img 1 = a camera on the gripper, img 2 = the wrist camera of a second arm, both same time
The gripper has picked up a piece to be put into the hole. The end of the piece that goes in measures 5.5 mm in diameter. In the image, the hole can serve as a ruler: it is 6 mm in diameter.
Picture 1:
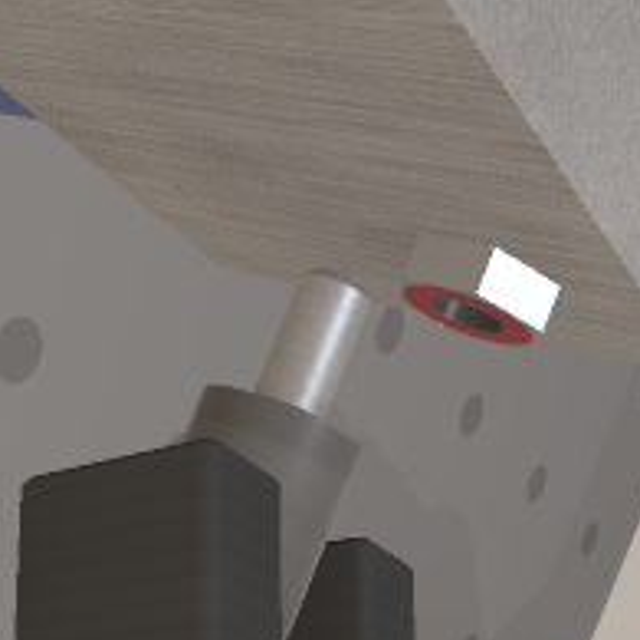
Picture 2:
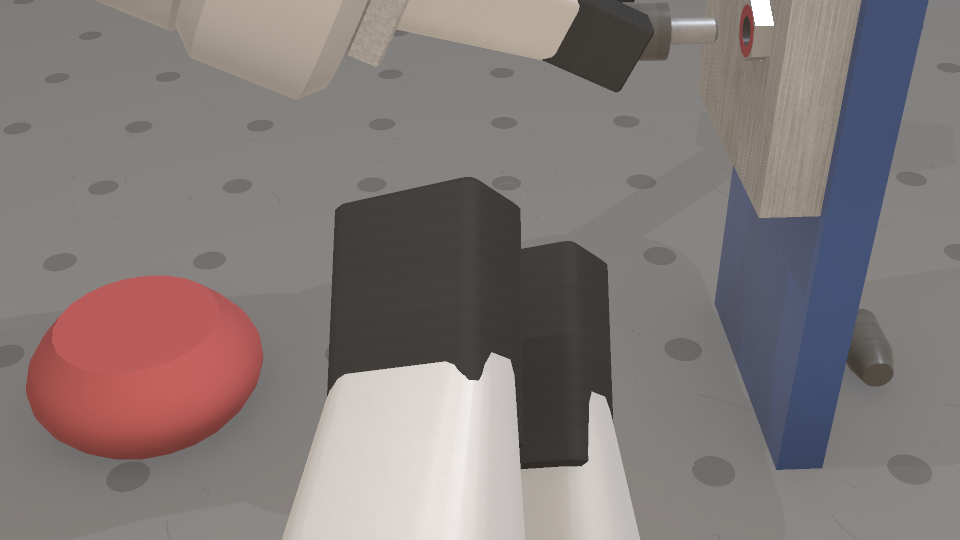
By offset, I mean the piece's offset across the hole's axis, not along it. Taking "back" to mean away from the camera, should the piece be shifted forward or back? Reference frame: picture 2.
forward

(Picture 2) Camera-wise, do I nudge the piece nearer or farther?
nearer
